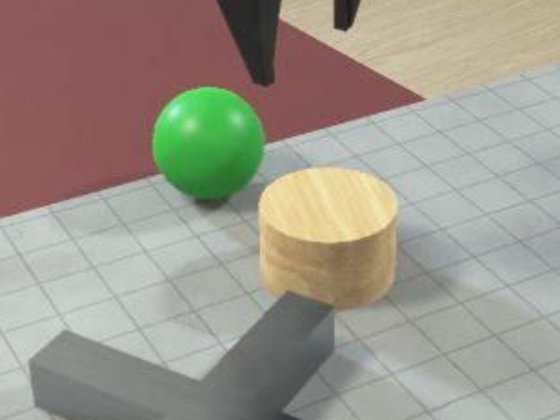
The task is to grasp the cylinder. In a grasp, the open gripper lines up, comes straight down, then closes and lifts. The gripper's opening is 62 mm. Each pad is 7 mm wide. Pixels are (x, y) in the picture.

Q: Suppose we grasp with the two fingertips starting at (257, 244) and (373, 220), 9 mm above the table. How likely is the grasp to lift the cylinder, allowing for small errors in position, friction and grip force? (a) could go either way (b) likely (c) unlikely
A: a
